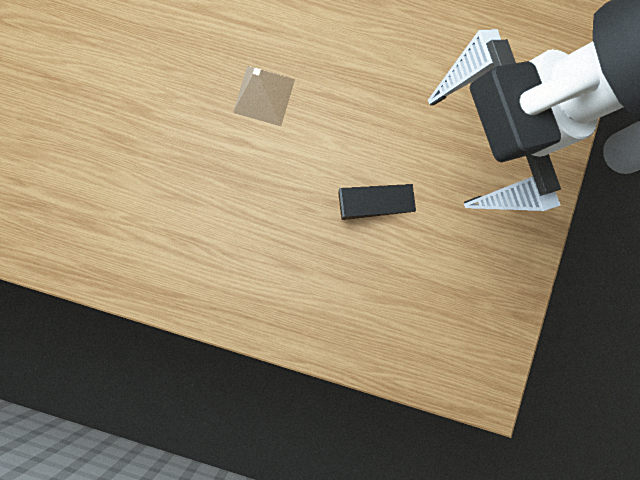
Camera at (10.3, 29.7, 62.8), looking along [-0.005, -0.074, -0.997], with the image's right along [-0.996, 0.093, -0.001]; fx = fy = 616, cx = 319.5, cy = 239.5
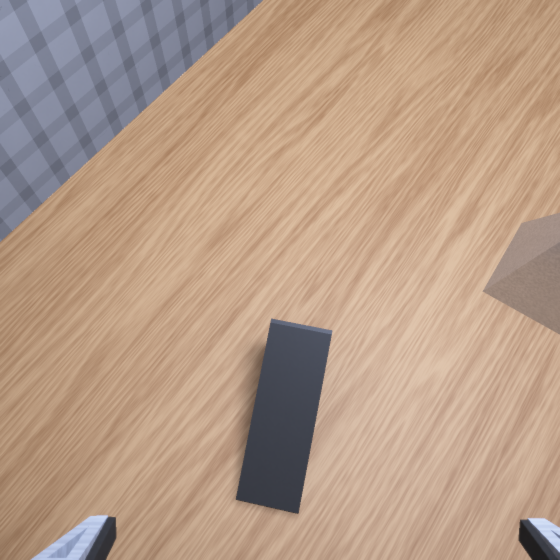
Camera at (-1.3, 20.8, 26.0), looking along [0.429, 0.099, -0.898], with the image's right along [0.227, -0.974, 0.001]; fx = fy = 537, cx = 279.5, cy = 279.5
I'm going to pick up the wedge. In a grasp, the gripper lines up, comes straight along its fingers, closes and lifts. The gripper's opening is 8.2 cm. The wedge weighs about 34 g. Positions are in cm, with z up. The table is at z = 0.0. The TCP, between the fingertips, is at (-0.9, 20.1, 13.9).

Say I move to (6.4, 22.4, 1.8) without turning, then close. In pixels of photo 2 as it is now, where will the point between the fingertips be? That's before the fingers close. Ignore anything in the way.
(283, 356)

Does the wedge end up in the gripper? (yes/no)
yes

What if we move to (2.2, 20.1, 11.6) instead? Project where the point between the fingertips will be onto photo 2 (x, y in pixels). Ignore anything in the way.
(333, 409)

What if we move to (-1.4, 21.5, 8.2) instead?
(256, 540)

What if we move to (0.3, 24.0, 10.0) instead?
(181, 453)
